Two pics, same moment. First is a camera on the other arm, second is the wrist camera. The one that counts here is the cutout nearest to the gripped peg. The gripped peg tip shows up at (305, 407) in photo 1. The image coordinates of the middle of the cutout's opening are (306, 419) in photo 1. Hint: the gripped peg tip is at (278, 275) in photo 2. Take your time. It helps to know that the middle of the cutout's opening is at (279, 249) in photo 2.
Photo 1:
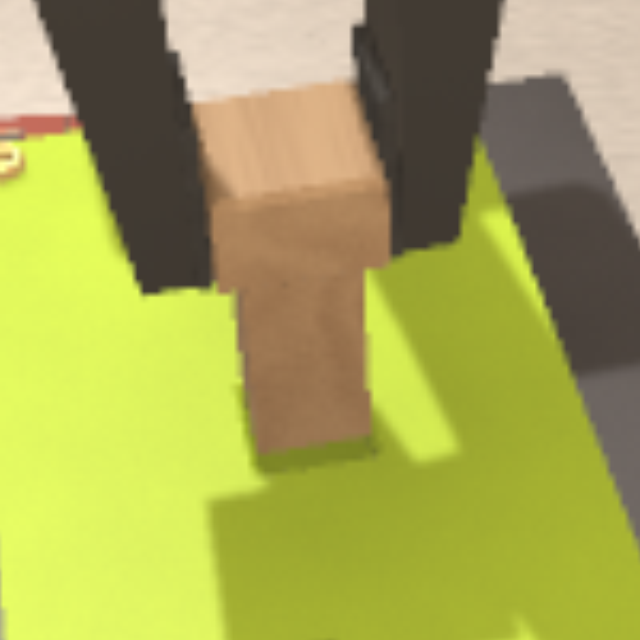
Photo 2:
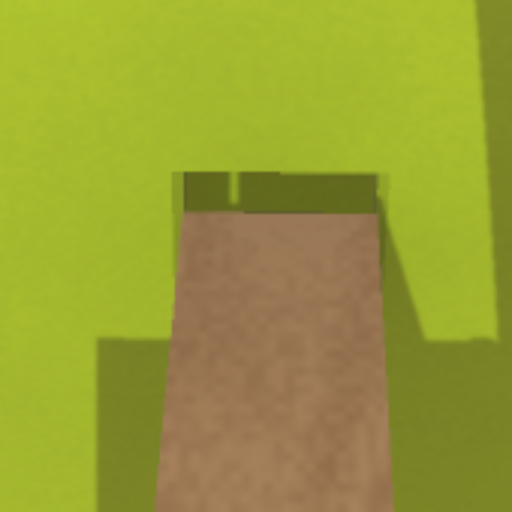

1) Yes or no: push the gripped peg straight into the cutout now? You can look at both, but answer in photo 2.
Yes. It's lined up and straight, so guide it straight in.
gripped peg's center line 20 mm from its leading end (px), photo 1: (295, 286)
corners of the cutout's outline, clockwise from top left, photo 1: (240, 388), (352, 369), (374, 451), (259, 472)
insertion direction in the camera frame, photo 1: [0.05, 0.76, 0.64]
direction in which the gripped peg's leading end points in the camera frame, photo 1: [0.05, 0.77, 0.64]
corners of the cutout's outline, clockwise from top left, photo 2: (182, 179), (378, 181), (370, 315), (185, 314)
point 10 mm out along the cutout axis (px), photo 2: (276, 372)
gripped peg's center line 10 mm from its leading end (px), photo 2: (276, 402)
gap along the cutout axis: 2.2 mm
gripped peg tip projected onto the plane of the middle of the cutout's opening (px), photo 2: (279, 249)
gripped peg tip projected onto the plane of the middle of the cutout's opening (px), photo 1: (306, 419)
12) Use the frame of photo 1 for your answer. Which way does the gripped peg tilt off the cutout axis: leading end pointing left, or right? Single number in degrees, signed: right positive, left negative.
0
